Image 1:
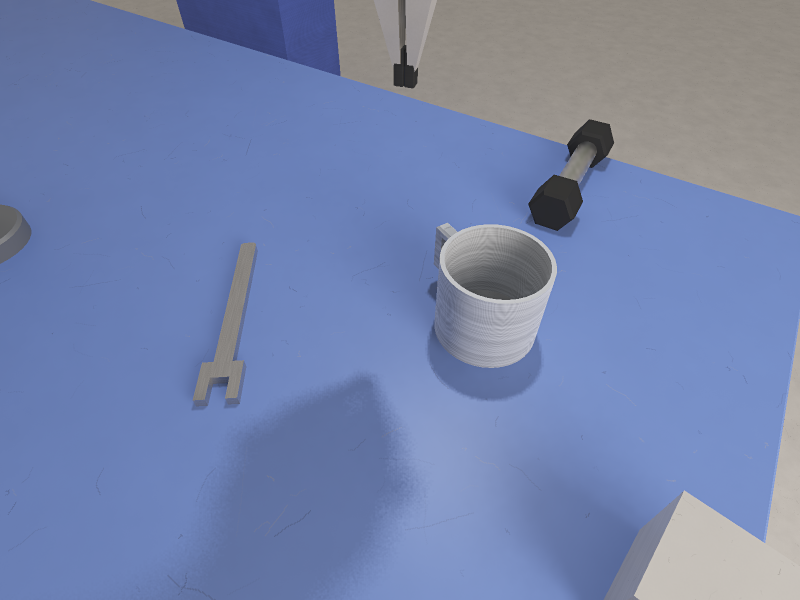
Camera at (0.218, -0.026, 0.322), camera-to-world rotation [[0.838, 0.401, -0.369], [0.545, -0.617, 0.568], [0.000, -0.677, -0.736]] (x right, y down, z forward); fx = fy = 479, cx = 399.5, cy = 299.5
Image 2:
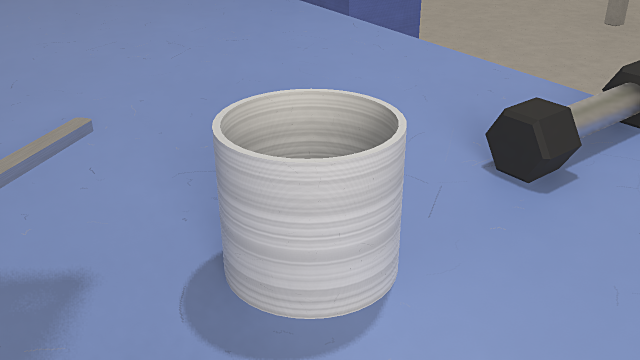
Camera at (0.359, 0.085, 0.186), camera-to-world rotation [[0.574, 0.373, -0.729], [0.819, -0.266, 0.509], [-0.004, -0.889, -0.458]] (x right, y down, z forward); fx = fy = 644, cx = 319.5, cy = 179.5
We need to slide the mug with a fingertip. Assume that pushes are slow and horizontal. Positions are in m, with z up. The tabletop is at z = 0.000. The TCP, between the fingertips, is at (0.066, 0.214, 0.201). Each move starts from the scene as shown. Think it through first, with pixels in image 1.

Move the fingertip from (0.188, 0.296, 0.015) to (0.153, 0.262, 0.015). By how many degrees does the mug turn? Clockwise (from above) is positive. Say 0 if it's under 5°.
Center of mass: (485, 297)
Path: (571, 296) to (518, 304)
The line of the push goes through the center of mass.
That leaves almost no lever to turn it.
Answer: 0

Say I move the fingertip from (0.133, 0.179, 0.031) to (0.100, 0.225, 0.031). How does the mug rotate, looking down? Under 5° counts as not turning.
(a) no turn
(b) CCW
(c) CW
Center of mass: (485, 297)
Path: (453, 348) to (446, 293)
Looking along the push, its line passes 0.032 m left of the center of mass.
Pushing on the left turns it clockwise.
Answer: c

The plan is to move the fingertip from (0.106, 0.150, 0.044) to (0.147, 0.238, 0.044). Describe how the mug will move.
Center of mass: (485, 297)
Path: (402, 348) to (506, 296)
Looking along the push, its line passes 0.016 m right of the center of mass.
Pushing on the right turns it counterclockwise.
Answer: It slides, and turns counterclockwise by about 40° (seen from above).

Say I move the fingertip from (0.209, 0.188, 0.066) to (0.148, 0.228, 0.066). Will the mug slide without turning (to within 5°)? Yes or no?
Center of mass: (485, 297)
Path: (565, 358) to (506, 285)
Looking along the push, its line passes 0.001 m right of the center of mass.
That leaves almost no lever to turn it.
Answer: Yes

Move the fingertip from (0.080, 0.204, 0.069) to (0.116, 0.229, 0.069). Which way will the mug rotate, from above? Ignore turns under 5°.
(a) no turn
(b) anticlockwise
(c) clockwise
Center of mass: (485, 297)
Path: (412, 265) to (469, 265)
Looking along the push, its line passes 0.001 m right of the center of mass.
That leaves almost no lever to turn it.
Answer: a

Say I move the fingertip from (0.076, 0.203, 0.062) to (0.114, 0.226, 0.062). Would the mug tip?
Center of mass: (485, 297)
Path: (408, 271) to (464, 272)
The push is 0.062 m up, and the edge of the base is 0.045 m past the center of mass.
Tipping takes table friction over about 0.7, and most tables have less.
Answer: No

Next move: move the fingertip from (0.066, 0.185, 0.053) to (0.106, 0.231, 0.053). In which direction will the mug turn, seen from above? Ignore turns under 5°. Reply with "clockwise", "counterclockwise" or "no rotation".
Center of mass: (485, 297)
Path: (383, 288) to (457, 273)
Looking along the push, its line passes 0.013 m left of the center of mass.
Pushing on the left turns it clockwise.
Answer: clockwise
